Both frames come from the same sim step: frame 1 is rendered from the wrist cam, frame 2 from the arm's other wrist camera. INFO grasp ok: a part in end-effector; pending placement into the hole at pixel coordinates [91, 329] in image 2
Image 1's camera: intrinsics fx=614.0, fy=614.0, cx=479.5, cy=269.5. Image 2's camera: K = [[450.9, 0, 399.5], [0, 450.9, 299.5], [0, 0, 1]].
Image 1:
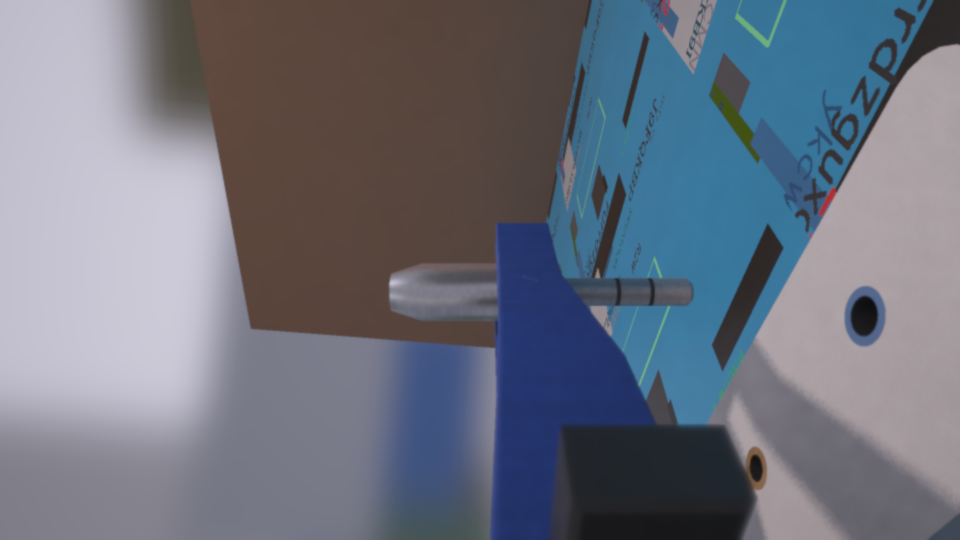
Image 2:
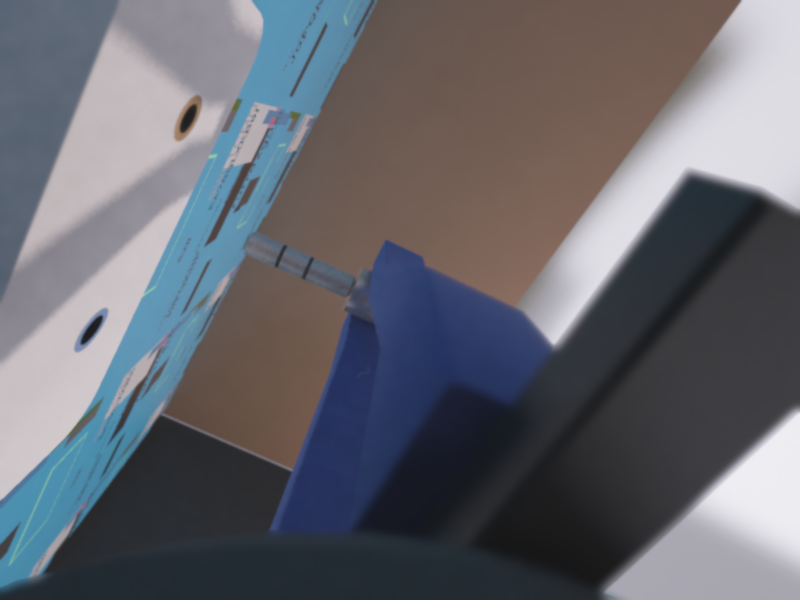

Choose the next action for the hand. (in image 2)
Swing the part's tail end 4° toward the bottom of the picture and 3° to the far side, pivoting on its tip. Move the part 33.4 mm toward the bottom of the picture and 17.3 mm to the near side. Then guide it straight in.
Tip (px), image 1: (690, 292)
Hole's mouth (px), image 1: (864, 316)
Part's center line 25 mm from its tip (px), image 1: (580, 292)
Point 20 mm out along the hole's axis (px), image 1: (747, 306)
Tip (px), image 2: (246, 241)
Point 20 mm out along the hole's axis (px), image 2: (186, 373)
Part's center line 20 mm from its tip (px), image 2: (318, 272)
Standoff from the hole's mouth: 14.9 mm
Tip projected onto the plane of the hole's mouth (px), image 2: (192, 211)
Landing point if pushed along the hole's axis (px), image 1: (754, 297)
